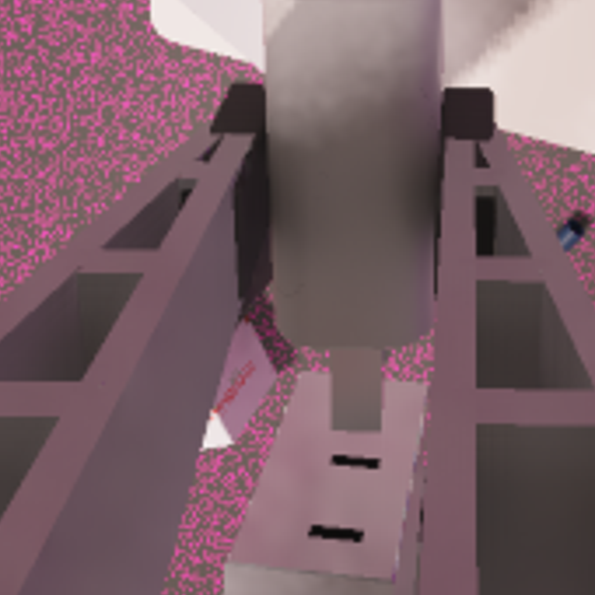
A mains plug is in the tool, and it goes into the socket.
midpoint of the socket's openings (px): (346, 495)
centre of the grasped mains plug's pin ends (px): (362, 392)
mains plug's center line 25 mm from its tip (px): (361, 232)
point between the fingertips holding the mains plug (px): (363, 132)
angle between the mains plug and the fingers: 90 deg
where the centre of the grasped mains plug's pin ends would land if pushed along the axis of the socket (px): (357, 466)
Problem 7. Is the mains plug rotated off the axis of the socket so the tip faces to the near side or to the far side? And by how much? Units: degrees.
far side, 7 deg
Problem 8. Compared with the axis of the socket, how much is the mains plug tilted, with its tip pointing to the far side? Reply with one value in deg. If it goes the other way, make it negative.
7
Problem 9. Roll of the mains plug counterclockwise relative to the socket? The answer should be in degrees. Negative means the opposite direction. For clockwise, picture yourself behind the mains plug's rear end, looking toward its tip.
4
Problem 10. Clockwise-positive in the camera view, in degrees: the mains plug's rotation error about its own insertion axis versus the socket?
-4°
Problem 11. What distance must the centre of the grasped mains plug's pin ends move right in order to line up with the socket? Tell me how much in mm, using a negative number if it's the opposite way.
-1
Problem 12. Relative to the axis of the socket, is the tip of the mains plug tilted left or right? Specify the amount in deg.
right, 3 deg
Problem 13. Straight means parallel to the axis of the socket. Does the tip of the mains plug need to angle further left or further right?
Further left
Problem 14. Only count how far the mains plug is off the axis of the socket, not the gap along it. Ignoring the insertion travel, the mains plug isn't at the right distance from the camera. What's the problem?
It's too far from the camera.
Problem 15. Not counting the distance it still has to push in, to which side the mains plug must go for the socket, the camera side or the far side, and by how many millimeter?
To the camera side, 5 mm.
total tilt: 8 deg
